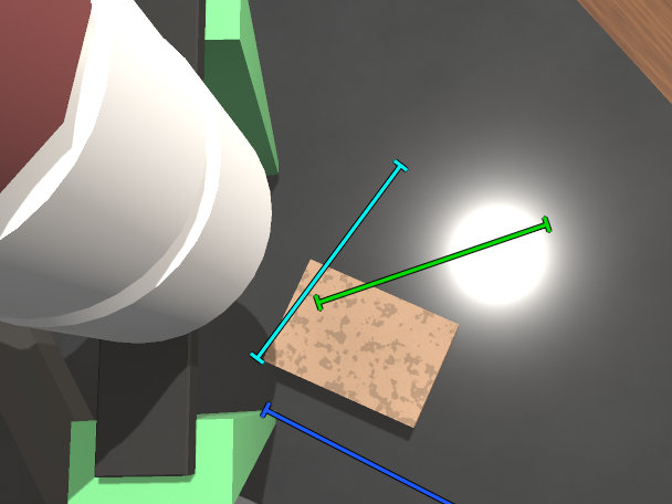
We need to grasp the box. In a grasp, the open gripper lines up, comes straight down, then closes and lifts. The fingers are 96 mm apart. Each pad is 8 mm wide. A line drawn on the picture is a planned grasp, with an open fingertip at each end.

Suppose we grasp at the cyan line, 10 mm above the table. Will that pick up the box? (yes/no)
no
